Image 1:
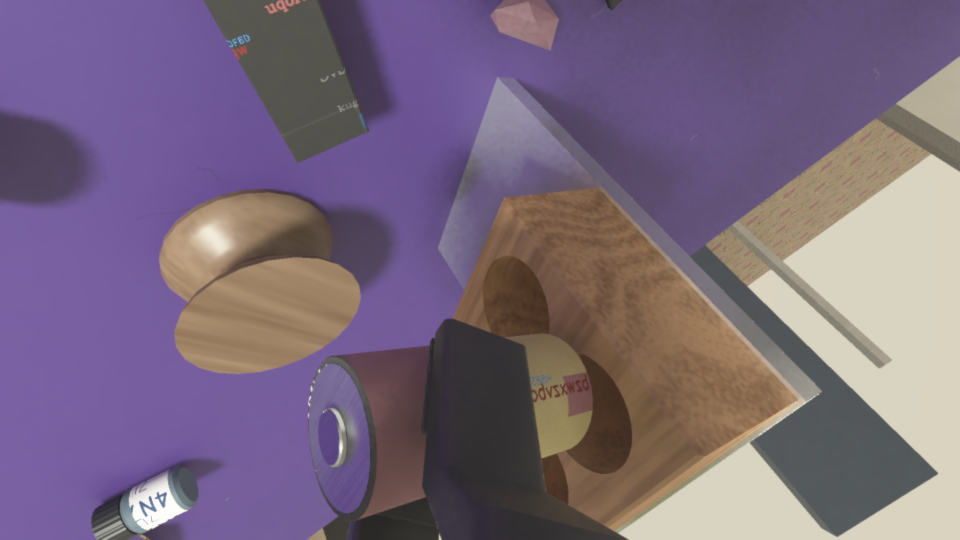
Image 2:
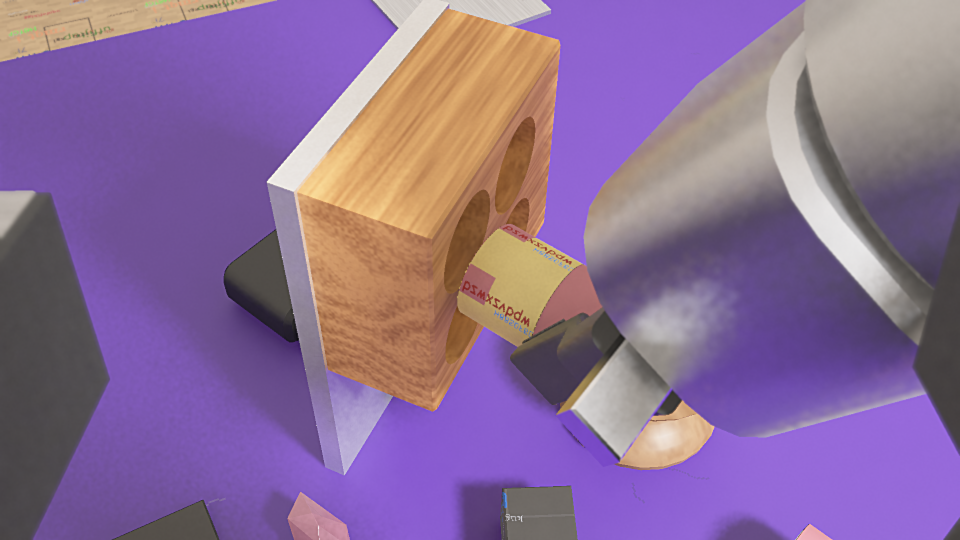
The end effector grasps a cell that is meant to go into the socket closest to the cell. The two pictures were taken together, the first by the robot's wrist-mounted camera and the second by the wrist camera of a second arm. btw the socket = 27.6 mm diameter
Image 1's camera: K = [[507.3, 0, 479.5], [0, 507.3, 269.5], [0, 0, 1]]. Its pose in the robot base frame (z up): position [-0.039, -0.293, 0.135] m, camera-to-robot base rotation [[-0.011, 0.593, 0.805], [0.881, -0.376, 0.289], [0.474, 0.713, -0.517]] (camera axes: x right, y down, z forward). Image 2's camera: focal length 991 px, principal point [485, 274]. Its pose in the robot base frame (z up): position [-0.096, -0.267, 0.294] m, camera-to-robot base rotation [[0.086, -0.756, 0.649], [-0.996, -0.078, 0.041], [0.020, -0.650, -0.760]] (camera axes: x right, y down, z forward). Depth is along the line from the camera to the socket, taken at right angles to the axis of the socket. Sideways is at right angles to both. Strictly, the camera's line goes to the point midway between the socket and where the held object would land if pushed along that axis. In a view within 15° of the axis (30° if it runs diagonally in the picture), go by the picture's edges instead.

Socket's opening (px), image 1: [582, 411]
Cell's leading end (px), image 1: [547, 391]
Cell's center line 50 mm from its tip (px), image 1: [336, 436]
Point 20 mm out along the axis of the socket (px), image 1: [511, 442]
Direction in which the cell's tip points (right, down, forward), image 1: [0.77, 0.01, 0.64]
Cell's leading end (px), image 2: [486, 268]
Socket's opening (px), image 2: [467, 242]
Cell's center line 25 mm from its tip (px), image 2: [568, 316]
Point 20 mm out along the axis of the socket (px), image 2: [541, 267]
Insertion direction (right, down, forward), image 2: [-0.91, -0.32, 0.25]
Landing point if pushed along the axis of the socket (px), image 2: [467, 261]
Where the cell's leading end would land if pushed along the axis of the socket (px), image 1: [564, 384]
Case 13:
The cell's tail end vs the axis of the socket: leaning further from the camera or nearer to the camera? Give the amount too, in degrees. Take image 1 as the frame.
Nearer, 10.1 degrees
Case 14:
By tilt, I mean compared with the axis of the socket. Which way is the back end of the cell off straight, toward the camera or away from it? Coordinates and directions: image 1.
Toward the camera, by 10.1°.
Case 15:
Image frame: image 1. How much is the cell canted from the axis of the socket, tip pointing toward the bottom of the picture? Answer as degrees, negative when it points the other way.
5.5
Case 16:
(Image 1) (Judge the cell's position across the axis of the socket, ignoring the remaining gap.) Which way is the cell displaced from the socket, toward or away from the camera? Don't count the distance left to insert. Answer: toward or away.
away
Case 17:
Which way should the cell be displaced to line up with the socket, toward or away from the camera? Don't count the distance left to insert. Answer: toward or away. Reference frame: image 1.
toward
